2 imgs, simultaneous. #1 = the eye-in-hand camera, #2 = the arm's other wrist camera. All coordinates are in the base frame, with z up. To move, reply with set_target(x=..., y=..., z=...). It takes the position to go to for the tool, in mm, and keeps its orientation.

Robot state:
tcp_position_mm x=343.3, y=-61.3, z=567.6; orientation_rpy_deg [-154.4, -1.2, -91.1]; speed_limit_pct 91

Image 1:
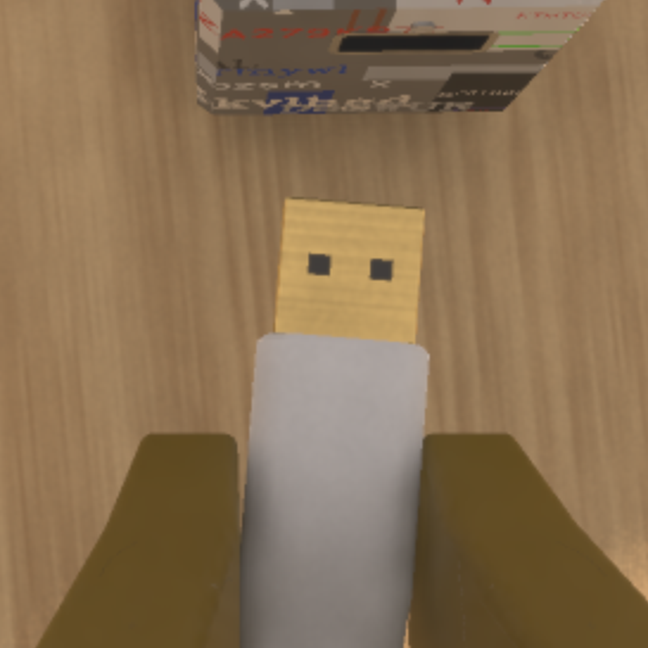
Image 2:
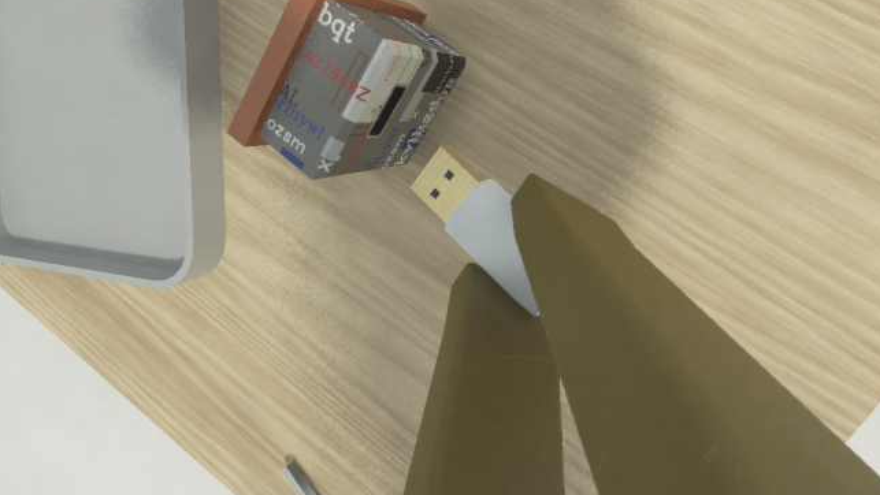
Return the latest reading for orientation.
[-154.4, -1.2, -91.1]
